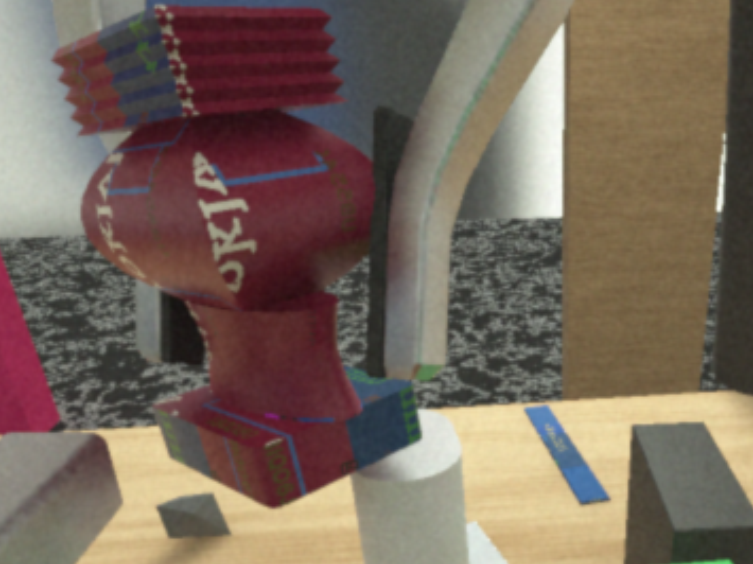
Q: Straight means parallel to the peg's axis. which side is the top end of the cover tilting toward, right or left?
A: left

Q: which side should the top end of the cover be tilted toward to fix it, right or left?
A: right

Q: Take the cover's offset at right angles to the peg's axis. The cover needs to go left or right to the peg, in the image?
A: Right

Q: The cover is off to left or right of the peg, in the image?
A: Left

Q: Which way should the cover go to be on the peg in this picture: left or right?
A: right

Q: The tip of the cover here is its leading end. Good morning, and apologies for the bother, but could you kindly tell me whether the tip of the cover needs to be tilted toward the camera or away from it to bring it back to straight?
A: Away

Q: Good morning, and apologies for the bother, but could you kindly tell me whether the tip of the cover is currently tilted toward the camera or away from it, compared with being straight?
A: Toward

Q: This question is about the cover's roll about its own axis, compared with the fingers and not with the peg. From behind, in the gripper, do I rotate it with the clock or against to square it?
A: against

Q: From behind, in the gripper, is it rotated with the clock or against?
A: with

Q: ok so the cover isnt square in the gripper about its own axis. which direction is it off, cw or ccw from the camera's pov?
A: cw

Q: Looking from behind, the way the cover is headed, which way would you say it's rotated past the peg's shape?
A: Counterclockwise.

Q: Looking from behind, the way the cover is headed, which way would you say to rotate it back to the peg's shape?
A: Clockwise.
